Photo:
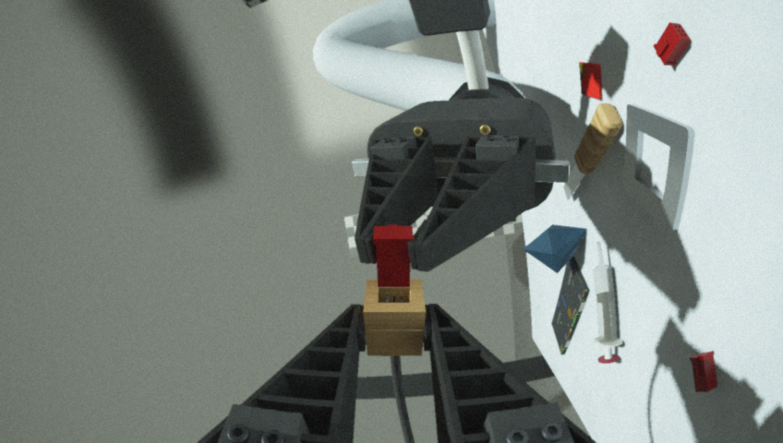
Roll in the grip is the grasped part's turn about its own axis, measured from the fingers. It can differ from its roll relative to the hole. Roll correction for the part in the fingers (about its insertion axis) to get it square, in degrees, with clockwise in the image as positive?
24°

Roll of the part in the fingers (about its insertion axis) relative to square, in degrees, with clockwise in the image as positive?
-24°

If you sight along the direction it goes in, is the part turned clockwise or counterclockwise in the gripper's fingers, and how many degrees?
Counterclockwise, 24 degrees
